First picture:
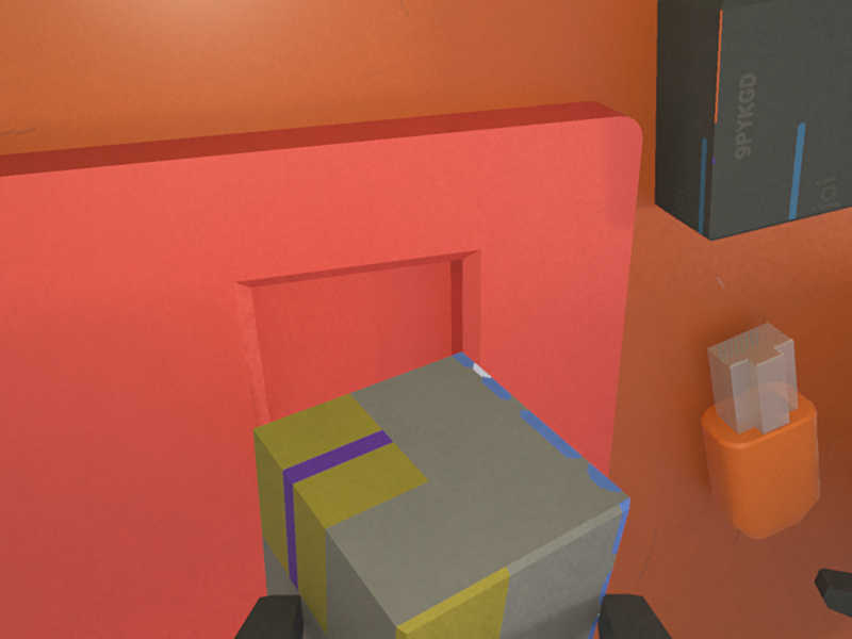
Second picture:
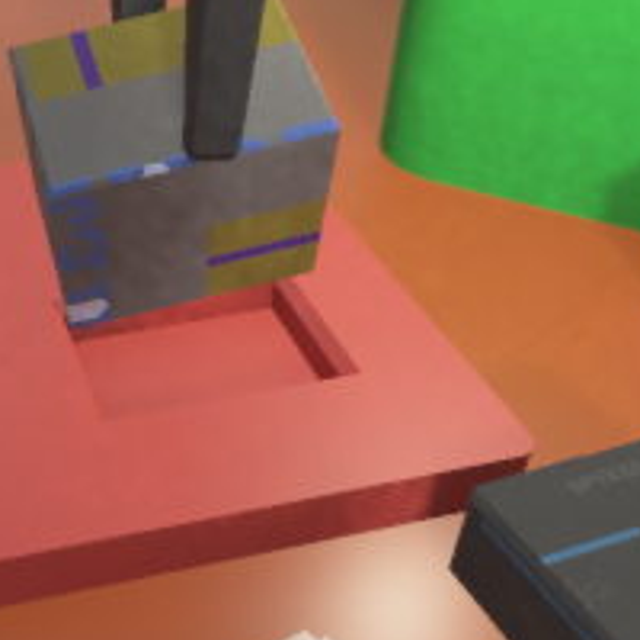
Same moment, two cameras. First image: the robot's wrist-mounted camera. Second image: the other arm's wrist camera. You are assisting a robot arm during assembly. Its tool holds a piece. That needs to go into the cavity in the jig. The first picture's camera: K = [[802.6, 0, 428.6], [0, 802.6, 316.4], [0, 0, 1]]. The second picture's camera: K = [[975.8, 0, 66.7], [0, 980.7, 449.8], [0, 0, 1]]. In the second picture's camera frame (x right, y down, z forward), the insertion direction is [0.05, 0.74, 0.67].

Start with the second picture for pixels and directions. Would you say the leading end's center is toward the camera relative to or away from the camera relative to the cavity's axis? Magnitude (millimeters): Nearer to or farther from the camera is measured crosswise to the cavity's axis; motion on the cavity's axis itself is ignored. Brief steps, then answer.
The second picture: leading end at (168, 233), cavity at (195, 335)
The first picture: leading end at (360, 498), cavity at (371, 400)
Let g be the gap along the axis, d the offset away from the second picture's camera, and s the offset to the right in the second picture
s ≈ -4.6 mm
In the second picture it looks 15.3 mm out along the axis: 0.81 g + 0.58 d + 0.01 s = 15.3
In the first picture it looks -5.5 mm across the axis (right is positive): -0.85 d + 0.53 s = -5.5
Solving: g = 16.4 mm, d = 3.6 mm
Answer: Away, 3.6 mm
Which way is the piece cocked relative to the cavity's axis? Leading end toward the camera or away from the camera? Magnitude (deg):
Away, 21°
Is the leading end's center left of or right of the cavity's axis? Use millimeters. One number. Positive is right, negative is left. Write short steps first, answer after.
Leading end at (168, 233), cavity at (195, 335)
Gap along the axis ≈ 16.3 mm
Pushed straight in, it lands at (167, 321)
Its miss has a component of 28.6 px left
Scale that way ≈ 6.21 px/mm
Offset = 28.6 / 6.21 = 4.6 mm
Answer: -4.6
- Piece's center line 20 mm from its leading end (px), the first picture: (454, 615)
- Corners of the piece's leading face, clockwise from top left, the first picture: (256, 427), (454, 354), (436, 548), (273, 632)
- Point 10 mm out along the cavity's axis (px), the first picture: (386, 440)
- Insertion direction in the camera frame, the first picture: [-0.26, -0.45, 0.85]
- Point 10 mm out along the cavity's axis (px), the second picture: (197, 281)
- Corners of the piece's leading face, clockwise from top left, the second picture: (40, 197), (255, 145), (307, 272), (74, 328)
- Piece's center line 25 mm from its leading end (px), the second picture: (166, 107)
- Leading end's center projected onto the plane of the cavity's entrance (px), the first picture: (339, 424)
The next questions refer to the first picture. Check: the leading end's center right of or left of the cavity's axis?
Left
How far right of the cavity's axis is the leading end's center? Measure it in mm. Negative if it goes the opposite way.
-5.4
